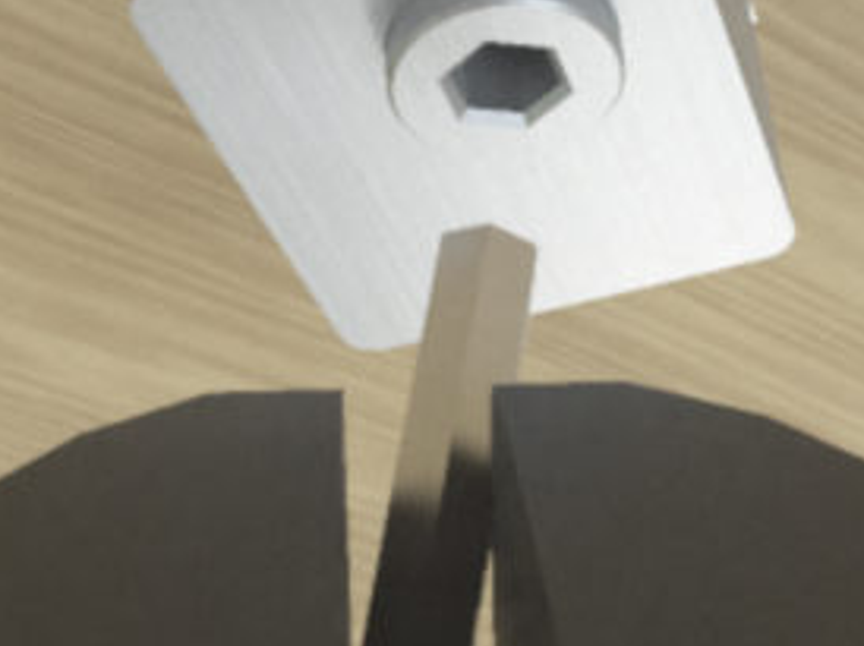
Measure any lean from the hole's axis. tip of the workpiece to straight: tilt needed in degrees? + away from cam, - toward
+3°

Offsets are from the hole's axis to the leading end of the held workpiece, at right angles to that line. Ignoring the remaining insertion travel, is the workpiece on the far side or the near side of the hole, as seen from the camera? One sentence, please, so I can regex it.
It is on the far side.

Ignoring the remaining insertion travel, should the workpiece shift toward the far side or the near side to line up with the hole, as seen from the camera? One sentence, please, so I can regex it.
It should shift toward the near side.

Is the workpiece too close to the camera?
No.

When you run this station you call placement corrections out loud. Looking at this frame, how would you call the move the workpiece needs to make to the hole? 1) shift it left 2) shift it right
2

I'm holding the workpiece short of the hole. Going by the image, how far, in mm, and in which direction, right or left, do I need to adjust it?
1.9 mm, right

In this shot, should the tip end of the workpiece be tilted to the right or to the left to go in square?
It should be tilted to the left.

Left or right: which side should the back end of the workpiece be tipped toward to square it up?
Right

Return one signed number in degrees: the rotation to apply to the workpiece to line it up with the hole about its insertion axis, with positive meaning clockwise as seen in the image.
-19

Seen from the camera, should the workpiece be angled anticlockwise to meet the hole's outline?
Yes

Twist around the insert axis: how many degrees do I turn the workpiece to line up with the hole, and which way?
19°, counterclockwise
